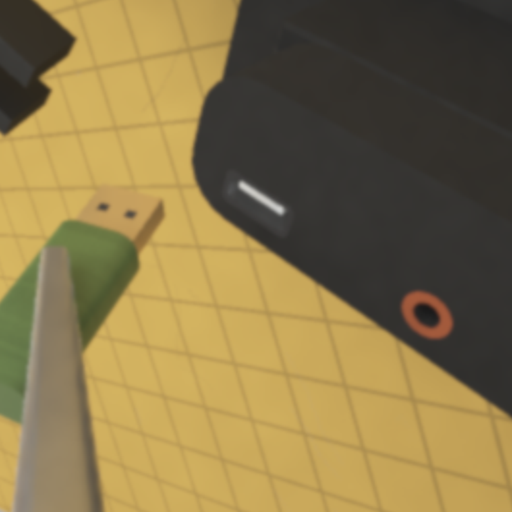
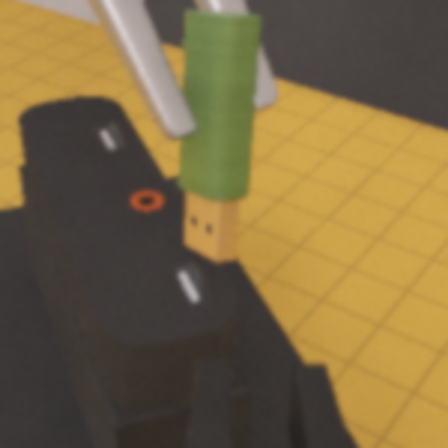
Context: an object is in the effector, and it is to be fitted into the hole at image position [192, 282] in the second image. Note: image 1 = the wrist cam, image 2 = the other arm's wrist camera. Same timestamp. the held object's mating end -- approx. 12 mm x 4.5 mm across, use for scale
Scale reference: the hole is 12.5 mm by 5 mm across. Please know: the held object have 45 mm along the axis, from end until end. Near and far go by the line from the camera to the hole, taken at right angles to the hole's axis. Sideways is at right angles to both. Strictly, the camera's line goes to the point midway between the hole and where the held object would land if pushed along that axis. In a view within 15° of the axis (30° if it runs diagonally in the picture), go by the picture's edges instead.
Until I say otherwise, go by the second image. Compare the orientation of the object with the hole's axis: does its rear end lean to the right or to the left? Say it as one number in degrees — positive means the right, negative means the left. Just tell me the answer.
2
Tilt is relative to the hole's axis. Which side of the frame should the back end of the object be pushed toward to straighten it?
Left
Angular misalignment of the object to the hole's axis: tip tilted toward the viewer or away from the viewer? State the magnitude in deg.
Toward, 19 degrees
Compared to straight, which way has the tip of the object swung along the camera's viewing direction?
Toward the camera
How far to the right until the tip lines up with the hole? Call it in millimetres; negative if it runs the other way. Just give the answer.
-3.5
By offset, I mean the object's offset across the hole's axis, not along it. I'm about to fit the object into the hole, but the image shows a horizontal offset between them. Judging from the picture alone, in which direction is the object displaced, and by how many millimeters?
Right, 3.5 mm.
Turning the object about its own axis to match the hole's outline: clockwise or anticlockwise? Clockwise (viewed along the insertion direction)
Clockwise
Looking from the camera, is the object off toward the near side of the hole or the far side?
Near side
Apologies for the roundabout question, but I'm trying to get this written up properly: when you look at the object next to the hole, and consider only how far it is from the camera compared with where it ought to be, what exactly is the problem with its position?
It's too close to the camera
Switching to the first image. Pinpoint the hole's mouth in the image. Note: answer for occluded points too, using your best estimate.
(256, 203)
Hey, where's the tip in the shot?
(133, 199)
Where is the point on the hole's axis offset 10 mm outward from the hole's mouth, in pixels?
(221, 225)
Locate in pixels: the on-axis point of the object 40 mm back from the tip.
(10, 369)
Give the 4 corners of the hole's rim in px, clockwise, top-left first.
(232, 174), (288, 211), (281, 232), (227, 195)
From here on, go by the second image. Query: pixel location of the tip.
(209, 251)
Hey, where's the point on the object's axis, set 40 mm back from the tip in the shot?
(221, 42)
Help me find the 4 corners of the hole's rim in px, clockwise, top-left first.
(172, 268), (193, 263), (213, 297), (191, 302)
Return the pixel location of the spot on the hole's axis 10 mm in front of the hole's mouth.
(192, 246)
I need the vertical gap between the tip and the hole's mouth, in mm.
18.5 mm
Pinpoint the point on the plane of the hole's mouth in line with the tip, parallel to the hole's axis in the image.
(208, 322)
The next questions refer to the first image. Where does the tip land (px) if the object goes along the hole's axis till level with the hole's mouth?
(202, 161)
